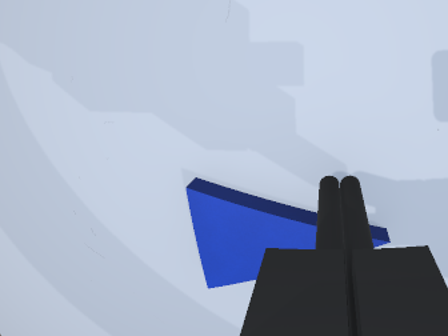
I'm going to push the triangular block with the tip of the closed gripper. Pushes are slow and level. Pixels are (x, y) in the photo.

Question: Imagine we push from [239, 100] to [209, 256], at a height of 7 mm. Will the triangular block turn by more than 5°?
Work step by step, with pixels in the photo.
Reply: In the photo, it goes mostly down.
The center of mass is at [260, 238].
The push's line passes left of the center of mass.
Pushing down, left of the center of mass, turns it counterclockwise.
Answer: Yes.
